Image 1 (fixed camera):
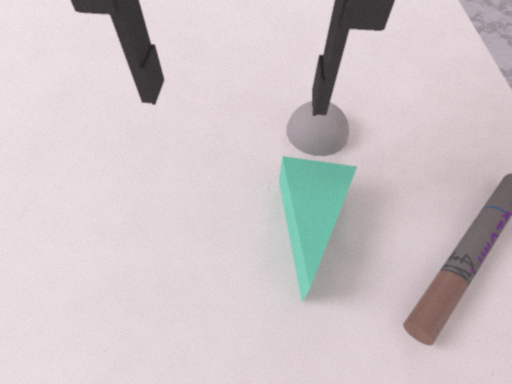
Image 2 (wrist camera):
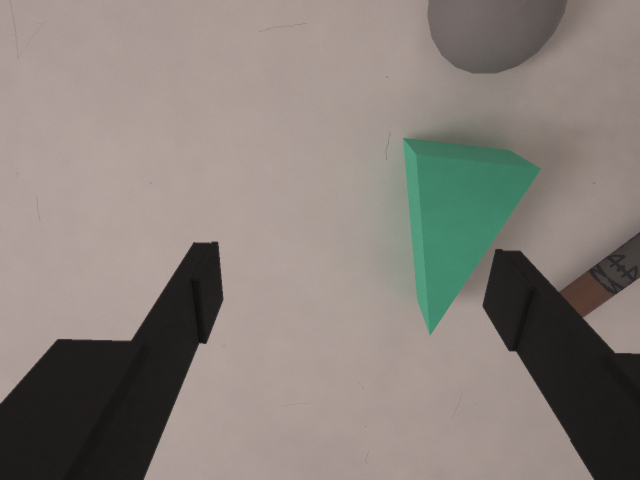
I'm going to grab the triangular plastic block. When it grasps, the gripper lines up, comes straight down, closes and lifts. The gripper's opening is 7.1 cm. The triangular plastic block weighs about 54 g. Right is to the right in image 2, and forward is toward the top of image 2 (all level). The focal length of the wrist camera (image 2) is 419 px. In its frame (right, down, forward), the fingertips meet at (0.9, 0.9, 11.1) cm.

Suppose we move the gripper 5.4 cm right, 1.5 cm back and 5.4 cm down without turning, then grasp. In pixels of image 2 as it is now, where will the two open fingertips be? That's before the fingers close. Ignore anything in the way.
(391, 236) and (570, 241)

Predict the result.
The fingers miss it, and close on air.

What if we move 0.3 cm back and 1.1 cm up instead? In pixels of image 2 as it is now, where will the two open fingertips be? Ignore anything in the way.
(212, 304) and (502, 311)

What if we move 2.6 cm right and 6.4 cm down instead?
(321, 191) and (496, 196)
